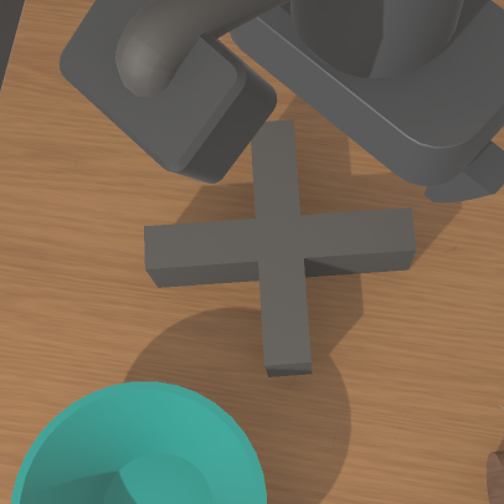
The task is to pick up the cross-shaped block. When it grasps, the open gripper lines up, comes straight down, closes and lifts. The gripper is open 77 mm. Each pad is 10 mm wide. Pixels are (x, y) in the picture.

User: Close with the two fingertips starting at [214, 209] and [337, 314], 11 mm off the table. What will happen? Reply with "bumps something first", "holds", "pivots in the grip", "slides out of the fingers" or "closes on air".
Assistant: holds
